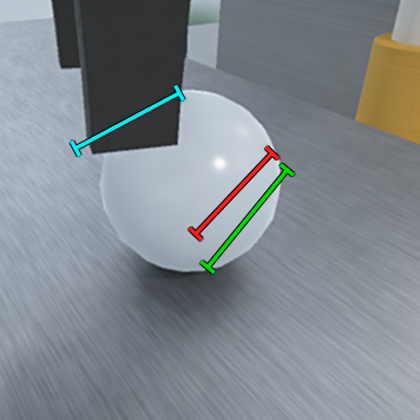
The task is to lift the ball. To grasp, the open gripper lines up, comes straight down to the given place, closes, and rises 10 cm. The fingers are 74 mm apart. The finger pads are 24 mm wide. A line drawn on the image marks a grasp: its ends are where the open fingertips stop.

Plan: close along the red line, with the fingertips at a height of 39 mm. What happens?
It's held firmly, and lifts cleanly.
